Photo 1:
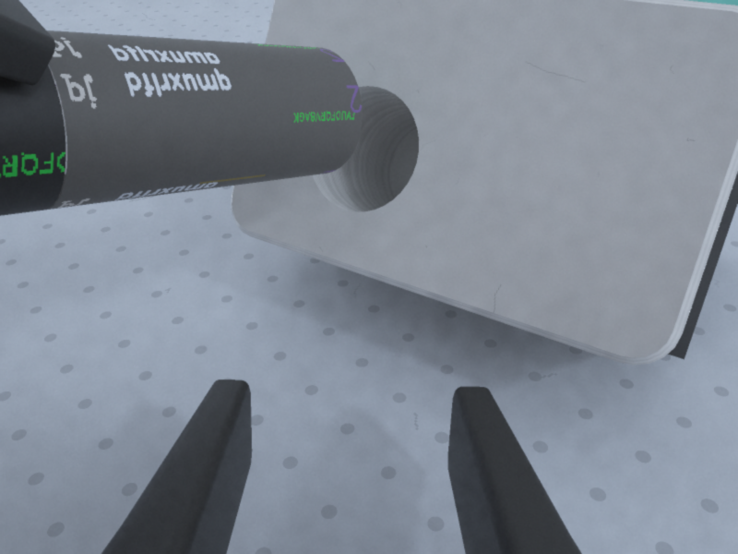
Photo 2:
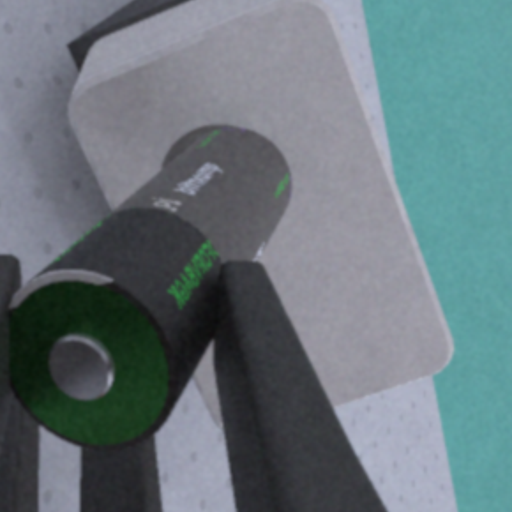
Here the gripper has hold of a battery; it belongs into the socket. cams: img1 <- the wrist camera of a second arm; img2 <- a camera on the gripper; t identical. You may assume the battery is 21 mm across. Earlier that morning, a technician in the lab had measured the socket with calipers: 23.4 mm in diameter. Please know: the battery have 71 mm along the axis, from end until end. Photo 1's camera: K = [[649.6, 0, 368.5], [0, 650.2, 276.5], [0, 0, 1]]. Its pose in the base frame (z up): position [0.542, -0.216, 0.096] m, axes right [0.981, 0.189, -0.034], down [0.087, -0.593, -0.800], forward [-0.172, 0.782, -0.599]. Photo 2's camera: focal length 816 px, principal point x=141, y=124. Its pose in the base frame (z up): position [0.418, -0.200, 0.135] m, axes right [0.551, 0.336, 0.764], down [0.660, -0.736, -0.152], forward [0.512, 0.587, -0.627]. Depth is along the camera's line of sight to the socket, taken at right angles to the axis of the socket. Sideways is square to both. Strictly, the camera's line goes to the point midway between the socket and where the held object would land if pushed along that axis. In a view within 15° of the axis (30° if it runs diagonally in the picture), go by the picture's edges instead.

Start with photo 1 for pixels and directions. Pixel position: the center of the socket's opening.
x=361, y=149
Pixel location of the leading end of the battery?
x=319, y=112
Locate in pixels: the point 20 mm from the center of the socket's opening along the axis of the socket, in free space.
x=302, y=130
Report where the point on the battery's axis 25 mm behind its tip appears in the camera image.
x=194, y=116
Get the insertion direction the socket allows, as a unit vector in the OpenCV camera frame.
[0.46, -0.02, 0.89]
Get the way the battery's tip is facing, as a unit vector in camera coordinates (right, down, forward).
[0.67, -0.21, 0.71]
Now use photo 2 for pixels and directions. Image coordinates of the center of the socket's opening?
x=217, y=179
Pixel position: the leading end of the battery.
x=235, y=181
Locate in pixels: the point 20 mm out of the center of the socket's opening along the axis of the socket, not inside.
x=224, y=221
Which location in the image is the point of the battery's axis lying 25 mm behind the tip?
x=199, y=225
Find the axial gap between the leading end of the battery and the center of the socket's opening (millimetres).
12 mm
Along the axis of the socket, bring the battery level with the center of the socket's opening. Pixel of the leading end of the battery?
x=231, y=158
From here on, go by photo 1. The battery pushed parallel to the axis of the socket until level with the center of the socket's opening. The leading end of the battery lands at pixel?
x=353, y=124
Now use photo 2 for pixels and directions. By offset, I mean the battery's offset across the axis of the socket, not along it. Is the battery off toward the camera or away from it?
toward
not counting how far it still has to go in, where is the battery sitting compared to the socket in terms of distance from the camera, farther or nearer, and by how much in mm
nearer, 4 mm
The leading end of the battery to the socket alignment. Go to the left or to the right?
left
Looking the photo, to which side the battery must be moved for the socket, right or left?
Left
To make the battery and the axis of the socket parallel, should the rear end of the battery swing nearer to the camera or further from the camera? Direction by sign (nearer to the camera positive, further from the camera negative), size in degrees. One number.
-8
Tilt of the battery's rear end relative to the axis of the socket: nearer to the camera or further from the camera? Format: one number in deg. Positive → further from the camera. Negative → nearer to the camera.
-8
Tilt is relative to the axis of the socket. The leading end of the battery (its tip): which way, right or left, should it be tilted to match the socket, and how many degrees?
Left, 17°
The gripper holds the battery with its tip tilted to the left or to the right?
The tip is tilted to the right.
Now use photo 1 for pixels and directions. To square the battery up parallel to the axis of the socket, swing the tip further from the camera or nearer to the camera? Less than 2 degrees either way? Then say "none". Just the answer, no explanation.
further
